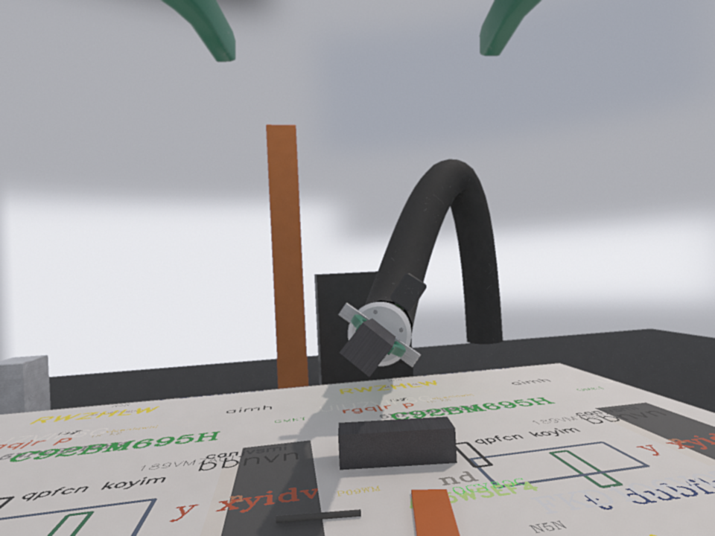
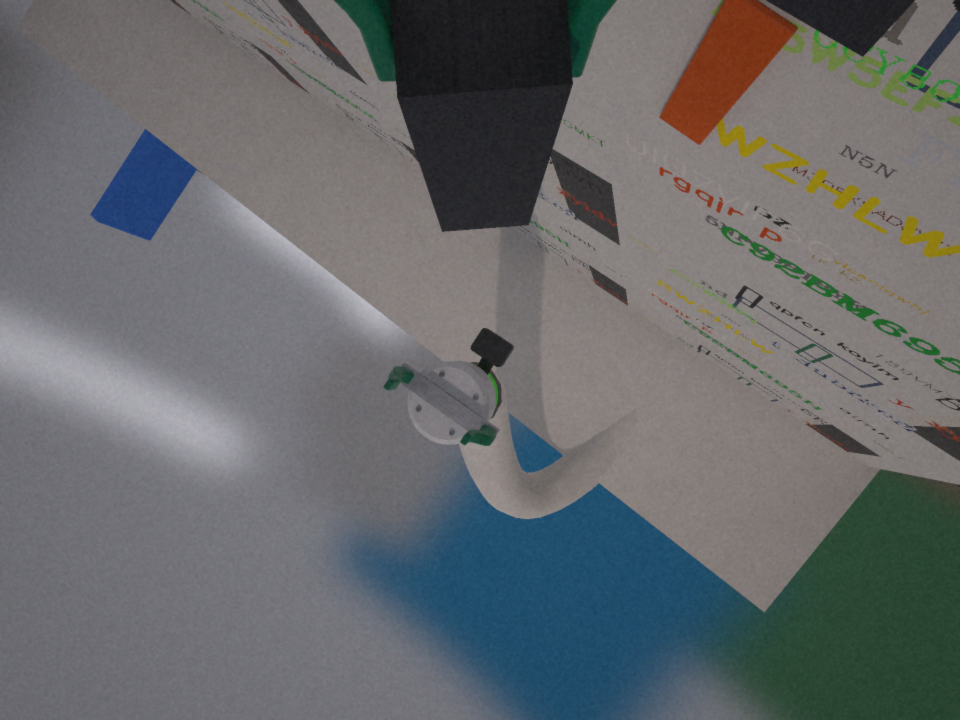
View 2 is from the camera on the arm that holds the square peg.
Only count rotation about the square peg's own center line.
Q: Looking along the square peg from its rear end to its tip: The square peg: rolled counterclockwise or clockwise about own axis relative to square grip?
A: counterclockwise

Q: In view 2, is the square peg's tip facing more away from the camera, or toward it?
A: away
